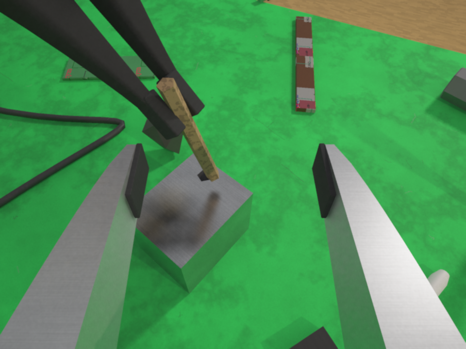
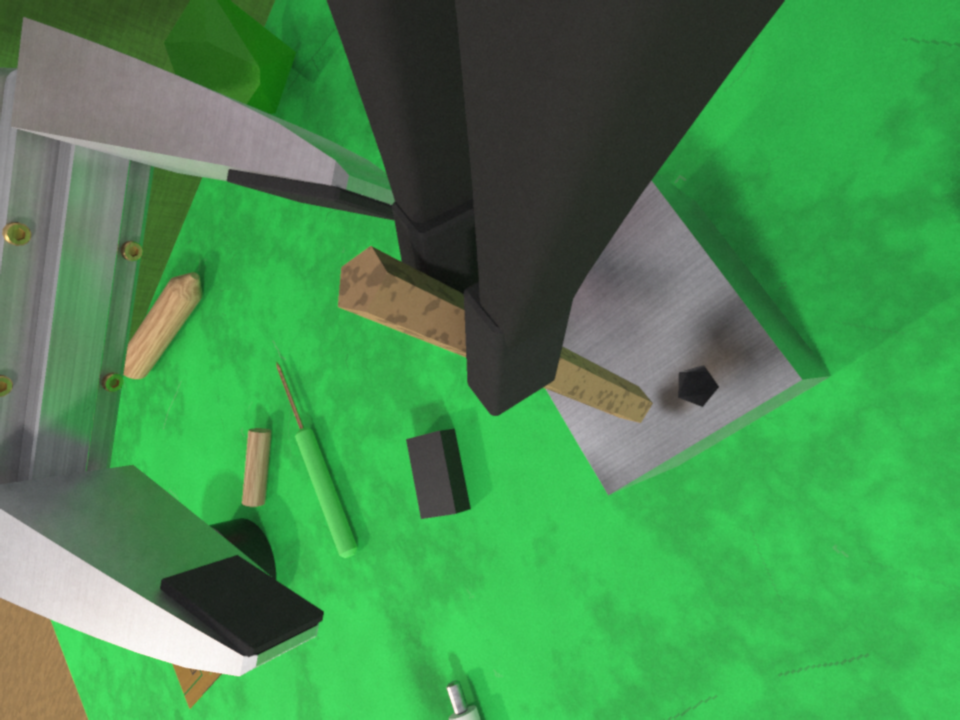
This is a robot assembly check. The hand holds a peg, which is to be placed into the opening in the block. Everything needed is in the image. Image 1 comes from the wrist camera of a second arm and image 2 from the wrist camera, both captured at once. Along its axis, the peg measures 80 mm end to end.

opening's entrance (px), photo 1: (204, 175)
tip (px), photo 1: (213, 175)
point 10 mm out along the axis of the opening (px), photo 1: (203, 166)
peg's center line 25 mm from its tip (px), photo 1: (202, 154)
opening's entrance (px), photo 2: (696, 385)
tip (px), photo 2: (634, 405)
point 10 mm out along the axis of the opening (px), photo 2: (682, 387)
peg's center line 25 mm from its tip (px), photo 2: (581, 381)
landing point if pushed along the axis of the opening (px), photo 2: (654, 402)
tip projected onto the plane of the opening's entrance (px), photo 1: (213, 186)
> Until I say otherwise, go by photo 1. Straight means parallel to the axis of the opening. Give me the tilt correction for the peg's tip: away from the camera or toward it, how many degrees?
Toward the camera, 3°
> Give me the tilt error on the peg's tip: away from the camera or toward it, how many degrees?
Away from the camera, 3°
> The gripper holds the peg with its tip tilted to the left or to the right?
The tip is tilted to the right.
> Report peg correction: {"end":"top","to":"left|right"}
{"end":"top","to":"right"}
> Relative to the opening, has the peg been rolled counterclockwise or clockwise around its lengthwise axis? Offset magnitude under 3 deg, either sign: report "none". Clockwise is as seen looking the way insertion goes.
counterclockwise
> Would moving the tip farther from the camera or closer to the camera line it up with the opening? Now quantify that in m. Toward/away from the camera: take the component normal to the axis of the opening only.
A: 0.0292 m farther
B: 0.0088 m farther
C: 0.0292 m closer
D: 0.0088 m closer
B
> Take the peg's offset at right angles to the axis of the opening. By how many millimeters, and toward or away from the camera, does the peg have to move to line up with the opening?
8.8 mm away from the camera.
